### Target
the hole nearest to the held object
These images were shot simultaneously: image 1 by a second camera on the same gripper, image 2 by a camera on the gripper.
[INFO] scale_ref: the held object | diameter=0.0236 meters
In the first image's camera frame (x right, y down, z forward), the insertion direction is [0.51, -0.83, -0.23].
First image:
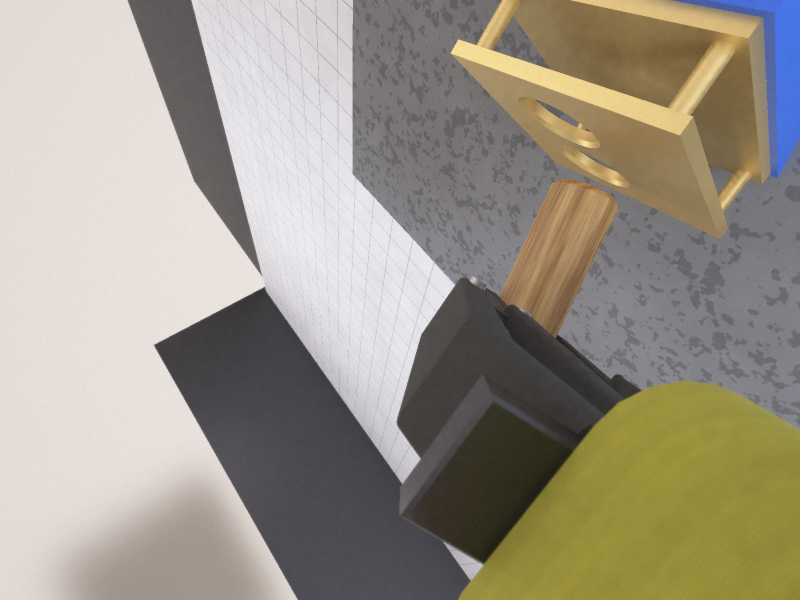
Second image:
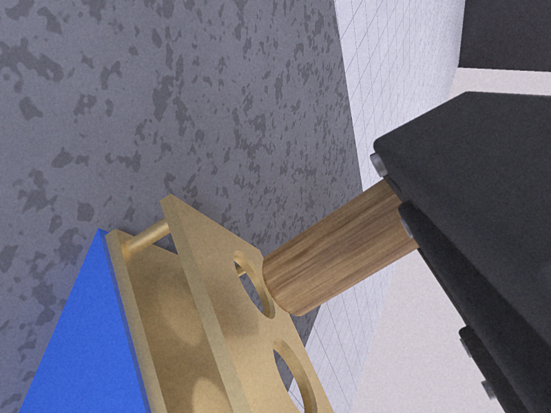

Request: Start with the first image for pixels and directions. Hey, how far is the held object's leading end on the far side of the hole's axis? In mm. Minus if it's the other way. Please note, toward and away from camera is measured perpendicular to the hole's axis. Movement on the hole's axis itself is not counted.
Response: -10.7
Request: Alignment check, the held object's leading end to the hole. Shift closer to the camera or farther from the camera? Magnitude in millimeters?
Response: Farther, 10.7 mm
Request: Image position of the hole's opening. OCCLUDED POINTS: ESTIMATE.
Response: (593, 166)
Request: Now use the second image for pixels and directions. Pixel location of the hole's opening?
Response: (254, 283)
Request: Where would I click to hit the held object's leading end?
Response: (280, 287)
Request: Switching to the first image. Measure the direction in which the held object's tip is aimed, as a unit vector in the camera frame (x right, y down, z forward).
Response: [0.40, -0.91, -0.10]
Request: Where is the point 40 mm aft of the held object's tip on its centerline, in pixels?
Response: (536, 297)
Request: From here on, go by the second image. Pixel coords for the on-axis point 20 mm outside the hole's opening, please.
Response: (301, 257)
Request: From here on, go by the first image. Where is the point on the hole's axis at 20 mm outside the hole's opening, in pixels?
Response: (561, 214)
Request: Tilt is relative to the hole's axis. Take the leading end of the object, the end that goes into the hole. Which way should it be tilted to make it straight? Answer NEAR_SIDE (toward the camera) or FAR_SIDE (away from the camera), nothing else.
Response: NEAR_SIDE
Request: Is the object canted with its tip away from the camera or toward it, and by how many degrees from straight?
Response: Tip away from the camera, 6°
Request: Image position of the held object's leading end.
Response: (586, 191)
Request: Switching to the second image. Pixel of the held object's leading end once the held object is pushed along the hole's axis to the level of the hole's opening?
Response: (255, 301)
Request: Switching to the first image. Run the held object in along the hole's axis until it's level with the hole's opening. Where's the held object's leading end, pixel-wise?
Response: (604, 165)
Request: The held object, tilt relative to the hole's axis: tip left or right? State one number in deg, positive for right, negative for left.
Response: -9
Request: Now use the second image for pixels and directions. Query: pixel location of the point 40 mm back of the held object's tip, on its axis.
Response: (379, 225)
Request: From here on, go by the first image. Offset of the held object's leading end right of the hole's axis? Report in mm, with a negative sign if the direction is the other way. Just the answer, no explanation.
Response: 2.7
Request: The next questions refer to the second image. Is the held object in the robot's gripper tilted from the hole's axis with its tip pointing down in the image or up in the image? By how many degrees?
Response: Down, 2°
